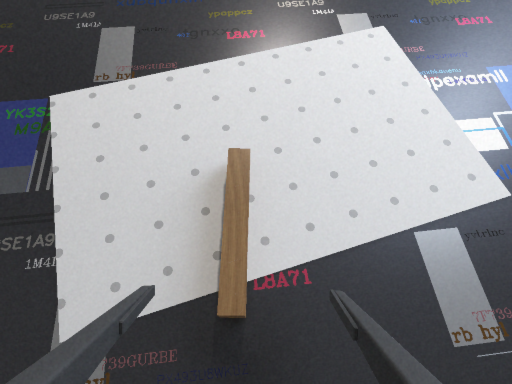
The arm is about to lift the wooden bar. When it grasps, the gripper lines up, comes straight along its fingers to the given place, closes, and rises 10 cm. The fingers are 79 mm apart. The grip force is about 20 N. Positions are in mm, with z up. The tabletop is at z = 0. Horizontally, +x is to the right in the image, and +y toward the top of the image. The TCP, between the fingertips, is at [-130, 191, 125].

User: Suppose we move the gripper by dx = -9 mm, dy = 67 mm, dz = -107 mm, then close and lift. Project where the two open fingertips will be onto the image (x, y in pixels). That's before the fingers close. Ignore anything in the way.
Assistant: [190, 228] and [282, 230]

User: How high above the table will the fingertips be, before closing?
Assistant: 18 mm

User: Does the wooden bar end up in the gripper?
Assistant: Yes

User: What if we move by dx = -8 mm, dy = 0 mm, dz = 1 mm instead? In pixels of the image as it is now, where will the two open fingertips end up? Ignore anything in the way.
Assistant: [137, 289] and [313, 294]

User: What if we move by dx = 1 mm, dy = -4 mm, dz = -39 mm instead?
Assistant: [175, 308] and [316, 311]

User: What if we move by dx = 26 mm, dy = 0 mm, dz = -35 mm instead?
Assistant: [219, 299] and [360, 303]

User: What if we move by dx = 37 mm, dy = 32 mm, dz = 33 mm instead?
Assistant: [237, 195] and [431, 200]

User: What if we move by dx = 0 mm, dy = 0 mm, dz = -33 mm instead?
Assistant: [171, 298] and [315, 302]

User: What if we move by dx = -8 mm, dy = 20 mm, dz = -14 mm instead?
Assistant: [151, 254] and [303, 258]

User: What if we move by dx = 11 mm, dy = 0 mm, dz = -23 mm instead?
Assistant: [188, 296] and [340, 300]

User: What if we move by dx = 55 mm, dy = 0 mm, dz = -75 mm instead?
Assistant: [268, 306] and [385, 309]
